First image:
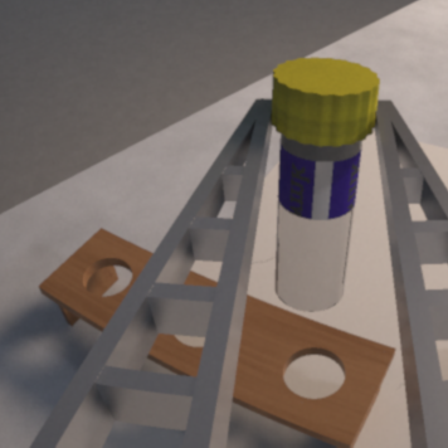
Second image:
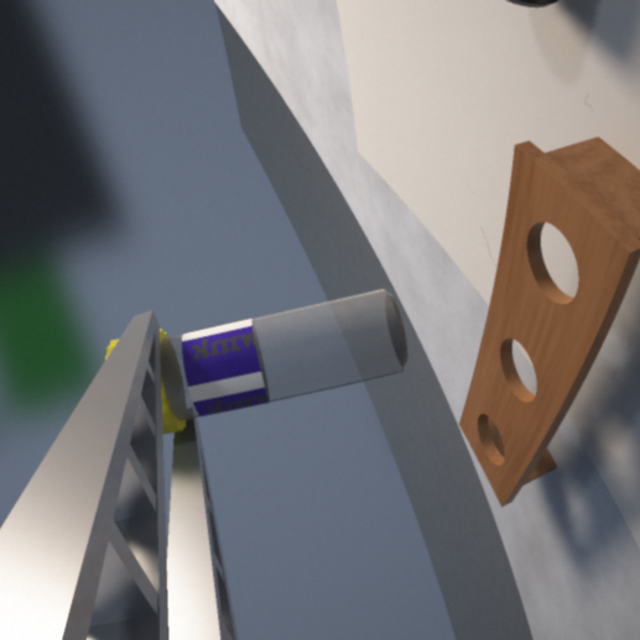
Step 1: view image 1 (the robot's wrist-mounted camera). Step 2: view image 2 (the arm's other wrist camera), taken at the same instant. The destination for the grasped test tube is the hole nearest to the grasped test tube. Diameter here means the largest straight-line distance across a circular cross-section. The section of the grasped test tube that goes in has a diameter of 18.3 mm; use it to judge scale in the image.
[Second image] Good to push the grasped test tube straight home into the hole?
Not yet. Tilt the grasped test tube's back end 7 degrees toward the bottom of the picture and 5 degrees to the near side, pivoting on its tip. Move the grasped test tube 1 mm toward the top of the picture and 1 mm to the near side. Then guide it straight in.
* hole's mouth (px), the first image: (314, 372)
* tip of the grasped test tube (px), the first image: (309, 290)
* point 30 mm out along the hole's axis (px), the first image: (314, 320)
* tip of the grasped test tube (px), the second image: (396, 330)
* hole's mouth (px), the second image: (551, 263)
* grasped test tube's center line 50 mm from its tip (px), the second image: (172, 379)
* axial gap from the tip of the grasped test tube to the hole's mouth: 44 mm
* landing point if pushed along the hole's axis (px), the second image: (551, 268)
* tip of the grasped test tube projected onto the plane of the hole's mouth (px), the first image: (310, 371)

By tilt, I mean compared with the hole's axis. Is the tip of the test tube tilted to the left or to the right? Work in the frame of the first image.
The tip is tilted to the left.
